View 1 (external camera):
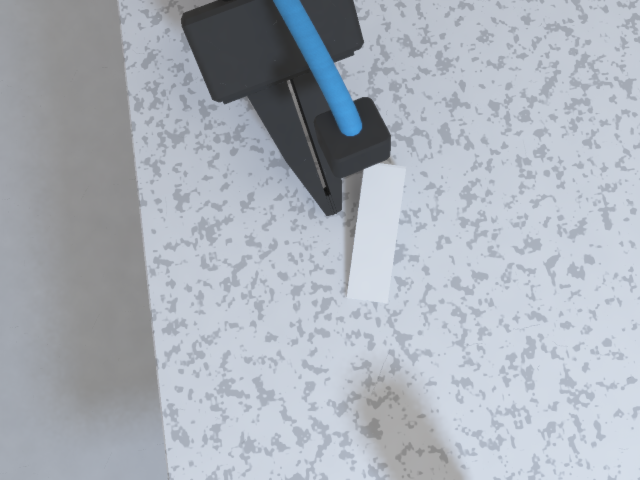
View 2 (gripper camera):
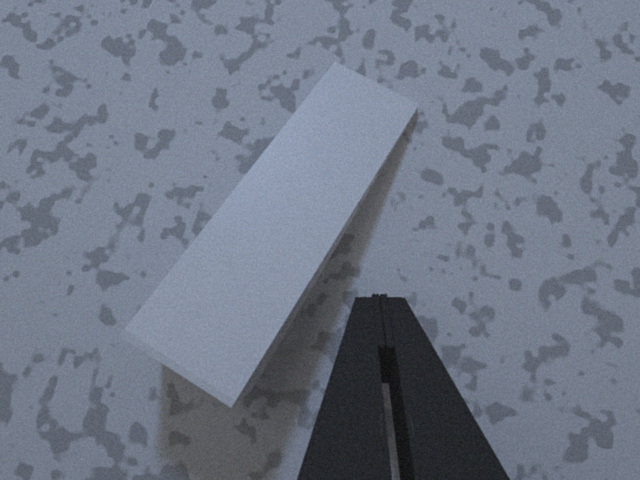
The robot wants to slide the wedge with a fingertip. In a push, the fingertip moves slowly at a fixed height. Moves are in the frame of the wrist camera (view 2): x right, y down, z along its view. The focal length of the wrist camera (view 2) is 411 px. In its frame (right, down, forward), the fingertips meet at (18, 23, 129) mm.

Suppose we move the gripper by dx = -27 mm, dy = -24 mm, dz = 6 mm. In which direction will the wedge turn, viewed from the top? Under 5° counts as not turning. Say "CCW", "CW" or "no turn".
CCW
